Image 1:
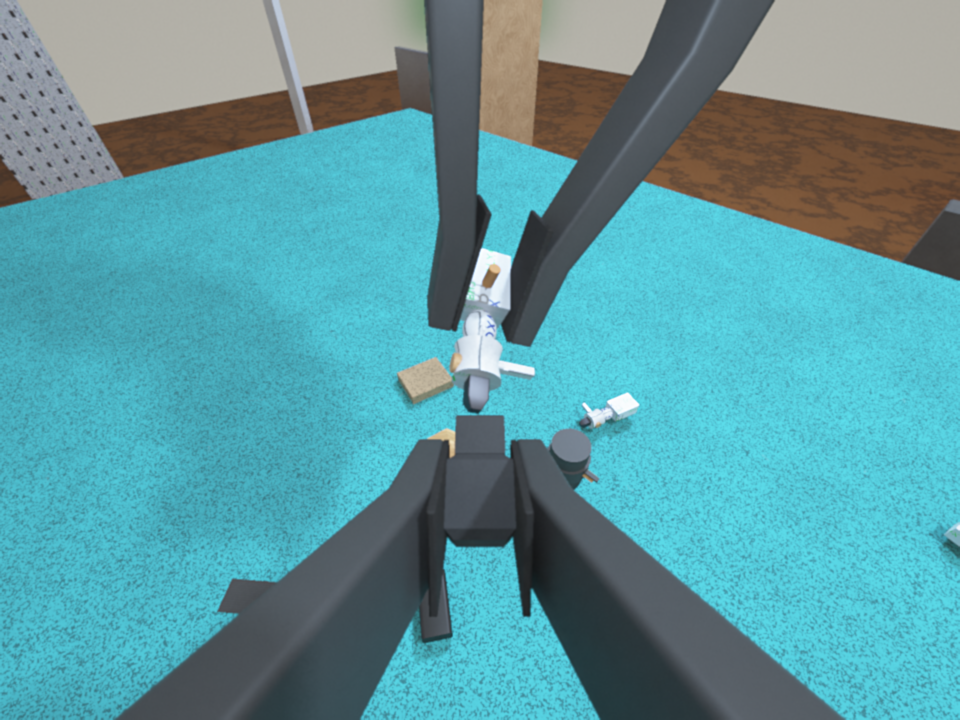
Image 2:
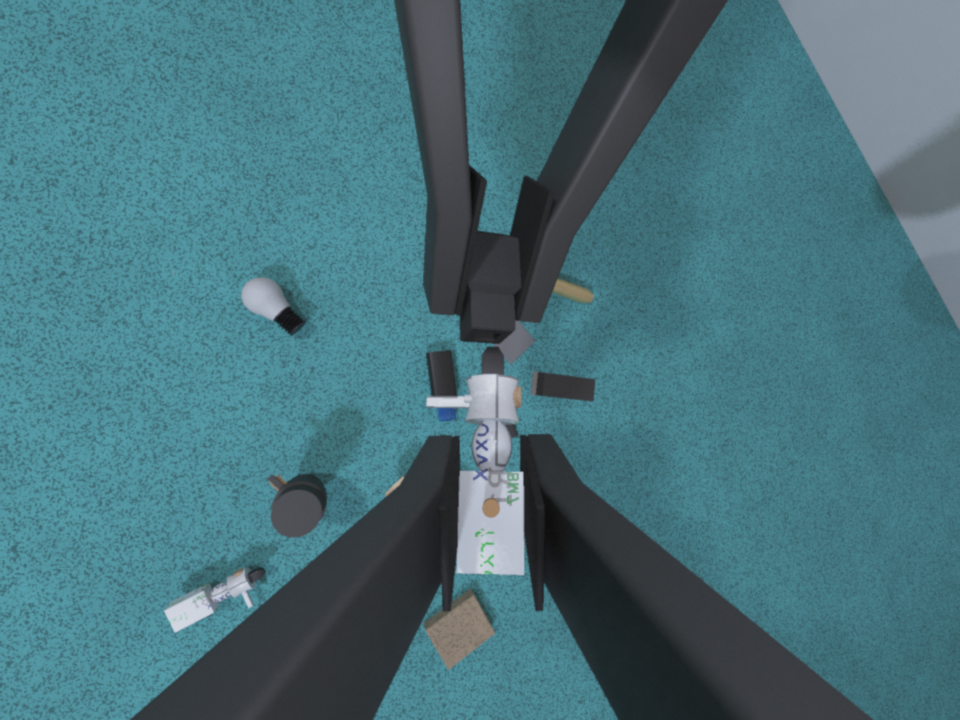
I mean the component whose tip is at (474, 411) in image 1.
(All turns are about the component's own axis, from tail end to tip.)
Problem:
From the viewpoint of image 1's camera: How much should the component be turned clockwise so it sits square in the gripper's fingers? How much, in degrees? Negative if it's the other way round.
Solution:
0
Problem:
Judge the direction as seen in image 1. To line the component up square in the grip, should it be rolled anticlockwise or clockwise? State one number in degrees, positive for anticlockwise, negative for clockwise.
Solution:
0
